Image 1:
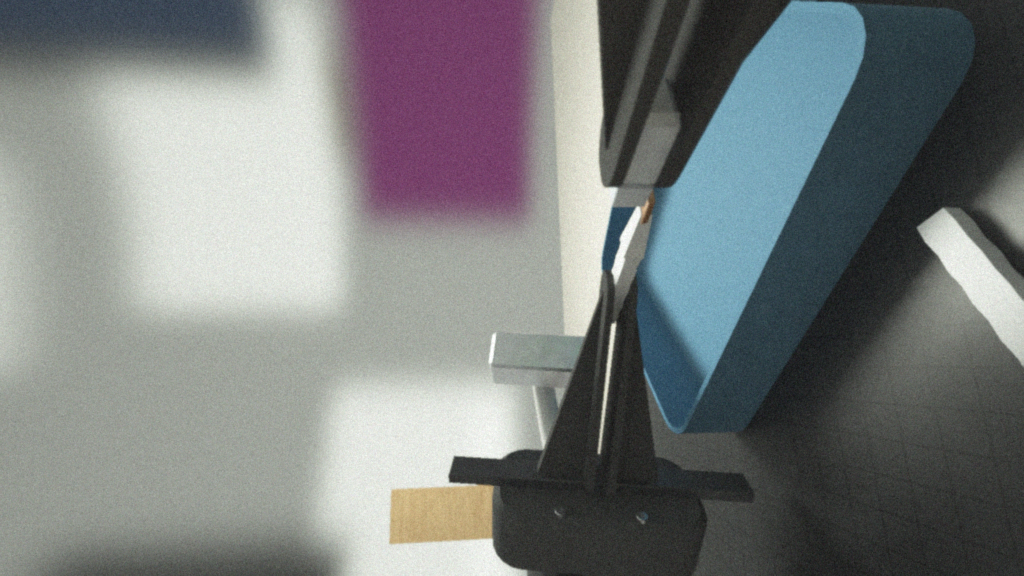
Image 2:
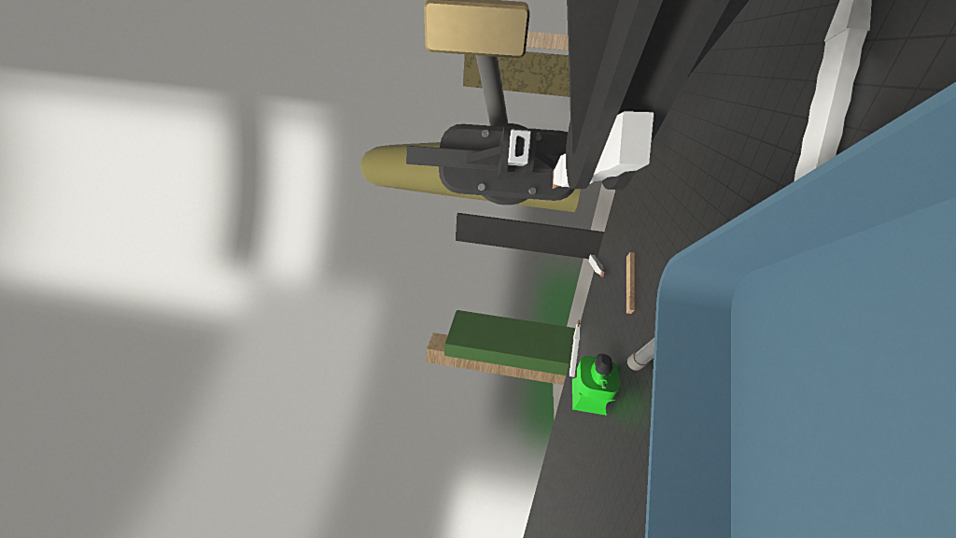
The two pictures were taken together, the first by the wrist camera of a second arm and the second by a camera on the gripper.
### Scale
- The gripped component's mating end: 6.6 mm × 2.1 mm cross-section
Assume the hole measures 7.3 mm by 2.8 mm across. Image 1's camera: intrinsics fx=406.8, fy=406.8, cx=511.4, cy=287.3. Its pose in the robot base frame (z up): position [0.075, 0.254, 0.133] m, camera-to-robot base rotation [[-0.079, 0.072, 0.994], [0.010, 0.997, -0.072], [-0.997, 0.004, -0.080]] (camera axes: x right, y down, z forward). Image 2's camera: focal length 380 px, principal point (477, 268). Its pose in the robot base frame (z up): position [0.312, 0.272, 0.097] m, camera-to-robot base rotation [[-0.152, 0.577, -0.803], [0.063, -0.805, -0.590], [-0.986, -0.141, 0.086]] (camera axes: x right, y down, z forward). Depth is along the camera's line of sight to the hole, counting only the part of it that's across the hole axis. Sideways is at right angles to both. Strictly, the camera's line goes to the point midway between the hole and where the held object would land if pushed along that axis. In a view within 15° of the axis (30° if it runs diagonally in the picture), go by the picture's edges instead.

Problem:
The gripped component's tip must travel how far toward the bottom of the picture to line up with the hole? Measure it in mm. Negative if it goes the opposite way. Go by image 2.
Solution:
-12.4
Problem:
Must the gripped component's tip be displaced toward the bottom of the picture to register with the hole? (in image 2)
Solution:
no
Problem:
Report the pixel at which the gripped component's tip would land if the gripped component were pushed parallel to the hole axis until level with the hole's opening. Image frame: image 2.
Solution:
(549, 179)
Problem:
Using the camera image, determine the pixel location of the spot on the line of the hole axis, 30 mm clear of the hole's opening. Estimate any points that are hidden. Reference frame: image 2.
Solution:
(526, 137)
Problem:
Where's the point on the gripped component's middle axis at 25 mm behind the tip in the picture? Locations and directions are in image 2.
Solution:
(572, 170)
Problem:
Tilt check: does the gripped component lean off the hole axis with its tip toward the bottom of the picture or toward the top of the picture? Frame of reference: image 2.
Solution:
down
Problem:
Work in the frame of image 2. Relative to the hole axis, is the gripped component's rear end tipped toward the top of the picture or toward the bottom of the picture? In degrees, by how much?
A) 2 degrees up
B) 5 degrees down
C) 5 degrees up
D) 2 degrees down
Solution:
C
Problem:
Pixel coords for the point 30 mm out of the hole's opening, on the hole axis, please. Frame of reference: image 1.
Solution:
(600, 256)
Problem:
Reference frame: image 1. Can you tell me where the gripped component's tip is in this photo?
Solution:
(650, 195)
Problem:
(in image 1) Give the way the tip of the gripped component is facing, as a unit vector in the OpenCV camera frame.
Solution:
[-0.03, -0.54, -0.84]
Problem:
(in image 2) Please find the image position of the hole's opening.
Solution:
(519, 146)
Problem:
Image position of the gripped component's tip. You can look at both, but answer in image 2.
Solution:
(555, 179)
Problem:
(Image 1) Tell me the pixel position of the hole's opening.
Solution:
(624, 187)
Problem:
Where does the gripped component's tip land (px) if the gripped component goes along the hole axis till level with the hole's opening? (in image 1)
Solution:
(670, 150)
